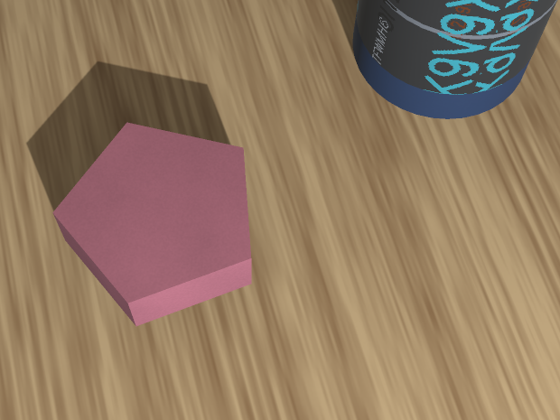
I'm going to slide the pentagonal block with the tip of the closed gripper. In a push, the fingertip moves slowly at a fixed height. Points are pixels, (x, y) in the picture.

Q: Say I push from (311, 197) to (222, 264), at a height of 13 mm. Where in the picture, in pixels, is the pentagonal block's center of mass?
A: (163, 220)

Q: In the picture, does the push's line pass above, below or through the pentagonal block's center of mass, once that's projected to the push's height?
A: Below it

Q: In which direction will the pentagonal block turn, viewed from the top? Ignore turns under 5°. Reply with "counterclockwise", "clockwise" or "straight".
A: clockwise
